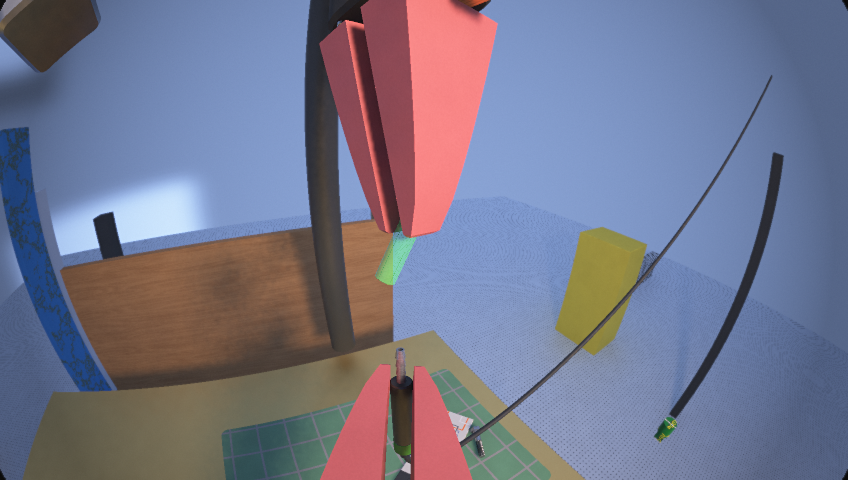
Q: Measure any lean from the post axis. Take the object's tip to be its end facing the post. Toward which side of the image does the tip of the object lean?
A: Left
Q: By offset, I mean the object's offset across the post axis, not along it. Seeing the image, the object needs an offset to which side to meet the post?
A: The right
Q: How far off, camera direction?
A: 1.3 mm too far from the camera.
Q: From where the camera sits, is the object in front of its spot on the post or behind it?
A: behind
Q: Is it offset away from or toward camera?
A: Away
